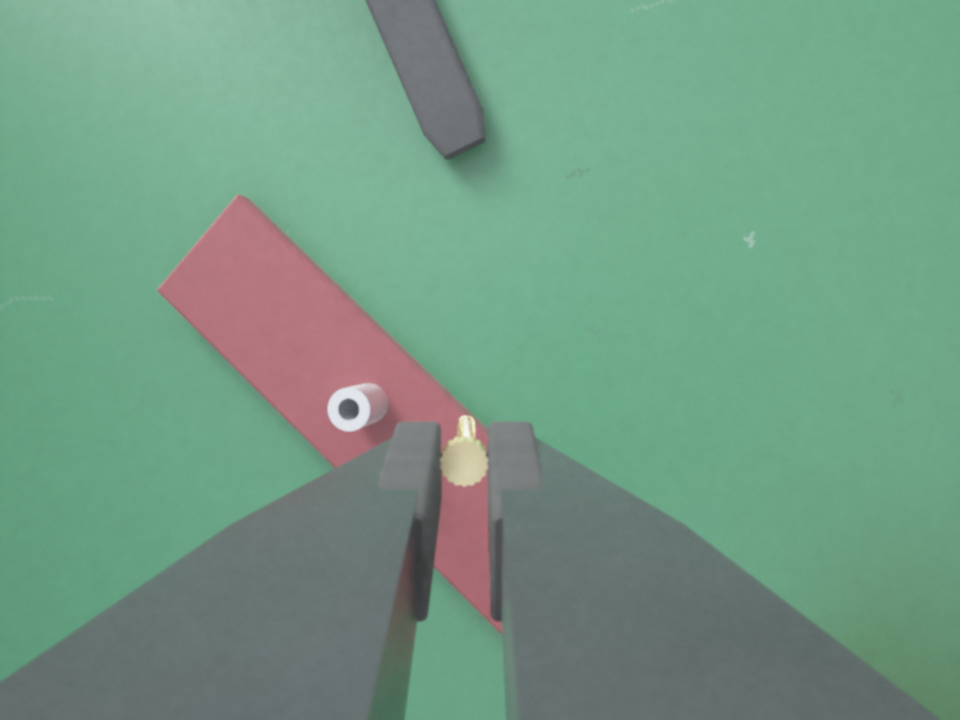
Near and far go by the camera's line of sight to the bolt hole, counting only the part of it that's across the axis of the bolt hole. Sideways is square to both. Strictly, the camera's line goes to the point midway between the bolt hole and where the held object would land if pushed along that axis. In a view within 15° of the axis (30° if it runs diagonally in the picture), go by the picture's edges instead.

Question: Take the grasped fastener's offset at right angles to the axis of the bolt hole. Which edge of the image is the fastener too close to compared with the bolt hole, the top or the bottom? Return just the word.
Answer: bottom

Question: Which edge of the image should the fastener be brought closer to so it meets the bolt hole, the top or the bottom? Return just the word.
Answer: top

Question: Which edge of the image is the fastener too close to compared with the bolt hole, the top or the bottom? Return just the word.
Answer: bottom

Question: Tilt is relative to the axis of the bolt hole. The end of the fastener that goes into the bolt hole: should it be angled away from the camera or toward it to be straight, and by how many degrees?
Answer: Toward the camera, 4°

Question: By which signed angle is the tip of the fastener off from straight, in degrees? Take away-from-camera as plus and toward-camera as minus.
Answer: +4°

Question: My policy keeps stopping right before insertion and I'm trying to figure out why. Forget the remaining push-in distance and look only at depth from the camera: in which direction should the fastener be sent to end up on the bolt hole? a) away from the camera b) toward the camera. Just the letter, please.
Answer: a

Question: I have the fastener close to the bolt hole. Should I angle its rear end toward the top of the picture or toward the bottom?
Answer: Top

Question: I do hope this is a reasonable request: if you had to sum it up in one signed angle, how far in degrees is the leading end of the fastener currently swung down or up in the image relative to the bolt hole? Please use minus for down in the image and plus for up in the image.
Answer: +14°
